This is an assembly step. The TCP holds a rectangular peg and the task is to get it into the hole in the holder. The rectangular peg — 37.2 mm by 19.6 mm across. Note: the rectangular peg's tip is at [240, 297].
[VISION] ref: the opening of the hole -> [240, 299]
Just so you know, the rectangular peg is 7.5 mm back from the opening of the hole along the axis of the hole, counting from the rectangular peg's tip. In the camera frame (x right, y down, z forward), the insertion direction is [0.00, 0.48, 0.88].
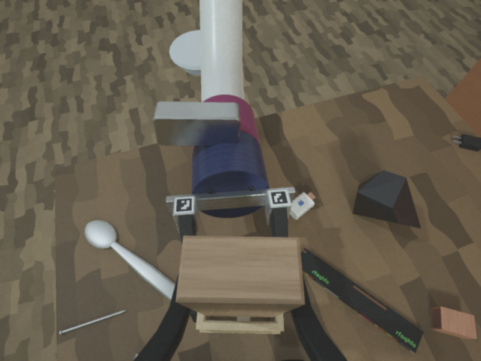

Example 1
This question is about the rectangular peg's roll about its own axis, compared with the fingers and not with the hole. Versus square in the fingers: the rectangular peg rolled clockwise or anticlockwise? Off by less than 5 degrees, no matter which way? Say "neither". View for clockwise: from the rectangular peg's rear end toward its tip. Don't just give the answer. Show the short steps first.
Across its tip, its midline runs from [209, 296] to [271, 297]
Square in the fingers, that would run from [209, 297] to [271, 297]
So it's rolled about 1° clockwise
Answer: neither

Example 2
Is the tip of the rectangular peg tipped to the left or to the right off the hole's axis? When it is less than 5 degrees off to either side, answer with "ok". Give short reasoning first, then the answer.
Tip at [240, 297]
50 mm back along its center line: [240, 283]
If it were straight, that would be at [240, 283]
The difference has a component of 0.2 px to the right
At about 2.46 px/mm, that's 0.2 / 2.46 = 0.1 mm
Its rear end leans asin(0.1 / 50) = 0° that way
Answer: ok

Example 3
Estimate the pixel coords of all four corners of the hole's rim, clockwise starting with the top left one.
[207, 278], [273, 280], [275, 321], [204, 320]

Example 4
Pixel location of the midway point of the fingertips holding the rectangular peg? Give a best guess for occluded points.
[240, 274]

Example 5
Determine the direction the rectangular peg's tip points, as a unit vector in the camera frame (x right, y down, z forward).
[0.00, 0.48, 0.88]

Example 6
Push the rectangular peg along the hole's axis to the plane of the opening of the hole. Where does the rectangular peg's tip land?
[240, 298]
